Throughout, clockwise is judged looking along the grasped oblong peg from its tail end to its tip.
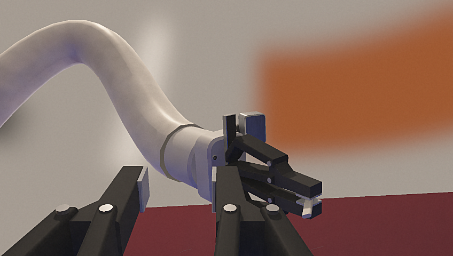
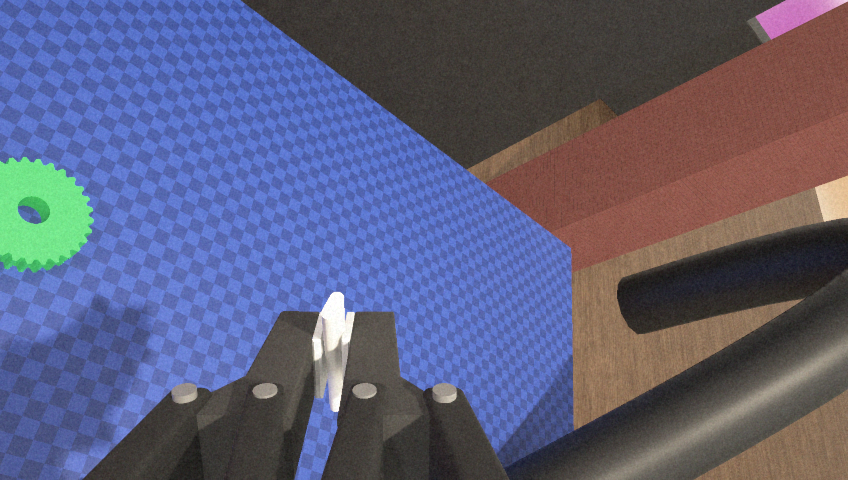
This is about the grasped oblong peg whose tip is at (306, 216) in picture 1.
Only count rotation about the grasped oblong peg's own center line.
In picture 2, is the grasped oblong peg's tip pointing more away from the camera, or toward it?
away
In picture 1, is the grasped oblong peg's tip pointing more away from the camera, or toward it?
toward
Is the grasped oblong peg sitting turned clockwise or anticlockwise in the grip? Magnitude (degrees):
22° clockwise
